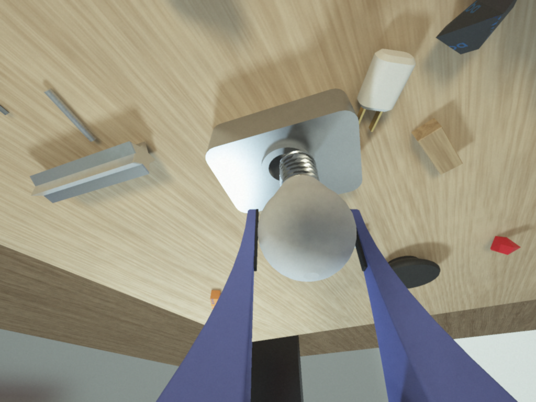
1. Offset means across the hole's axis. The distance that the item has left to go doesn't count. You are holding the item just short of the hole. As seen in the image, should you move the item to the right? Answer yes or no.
No
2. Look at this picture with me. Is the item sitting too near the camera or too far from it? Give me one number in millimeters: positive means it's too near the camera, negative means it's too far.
+7.1 mm
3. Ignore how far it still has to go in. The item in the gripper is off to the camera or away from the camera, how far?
To the camera, 7.1 mm.
